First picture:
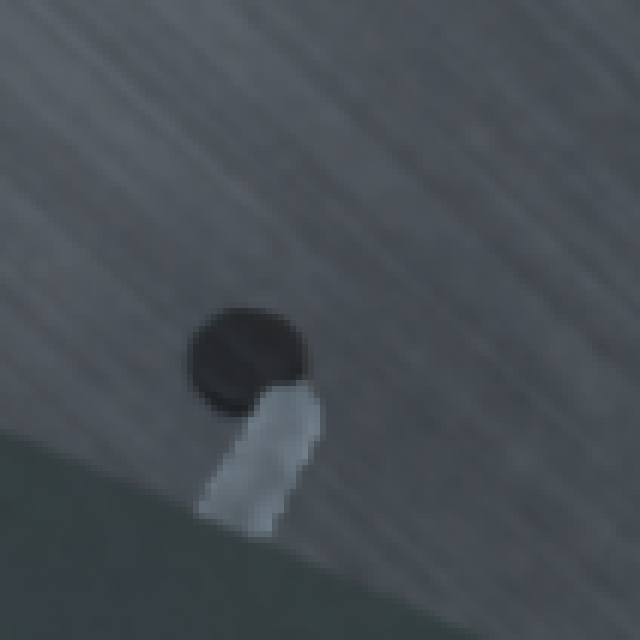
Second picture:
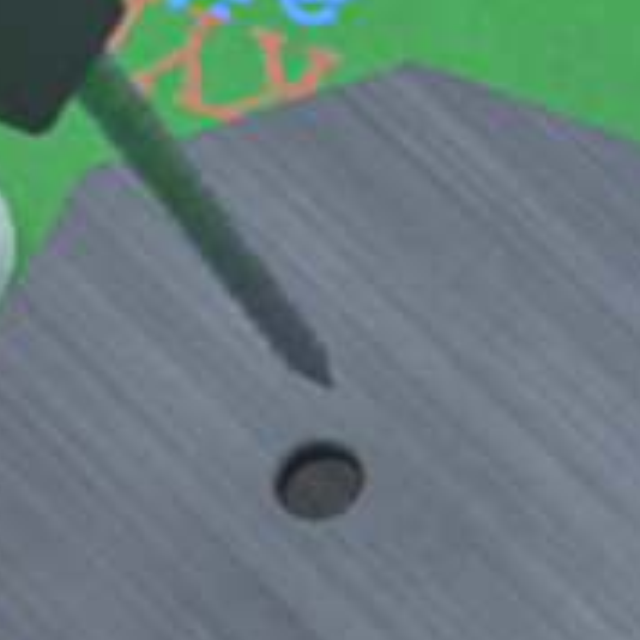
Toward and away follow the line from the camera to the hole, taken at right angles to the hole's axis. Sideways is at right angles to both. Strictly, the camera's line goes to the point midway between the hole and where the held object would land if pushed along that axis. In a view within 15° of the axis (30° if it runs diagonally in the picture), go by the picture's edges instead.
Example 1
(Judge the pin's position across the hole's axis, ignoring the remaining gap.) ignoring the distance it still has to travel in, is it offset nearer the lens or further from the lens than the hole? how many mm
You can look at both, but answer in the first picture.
nearer the lens, 2 mm
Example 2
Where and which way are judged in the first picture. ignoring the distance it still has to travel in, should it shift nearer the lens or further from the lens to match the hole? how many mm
further from the lens, 2 mm
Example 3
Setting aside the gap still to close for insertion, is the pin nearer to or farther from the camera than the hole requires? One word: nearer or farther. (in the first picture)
nearer
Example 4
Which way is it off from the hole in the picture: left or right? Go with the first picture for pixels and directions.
Right
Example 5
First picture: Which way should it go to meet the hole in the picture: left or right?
Left
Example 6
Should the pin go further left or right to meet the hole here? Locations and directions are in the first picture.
left
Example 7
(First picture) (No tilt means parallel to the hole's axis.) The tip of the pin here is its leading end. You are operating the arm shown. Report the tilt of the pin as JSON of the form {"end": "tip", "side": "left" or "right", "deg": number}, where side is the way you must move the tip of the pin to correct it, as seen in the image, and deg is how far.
{"end": "tip", "side": "left", "deg": 11}
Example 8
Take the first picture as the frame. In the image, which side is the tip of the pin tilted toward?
Right
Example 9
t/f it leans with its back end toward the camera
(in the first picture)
true
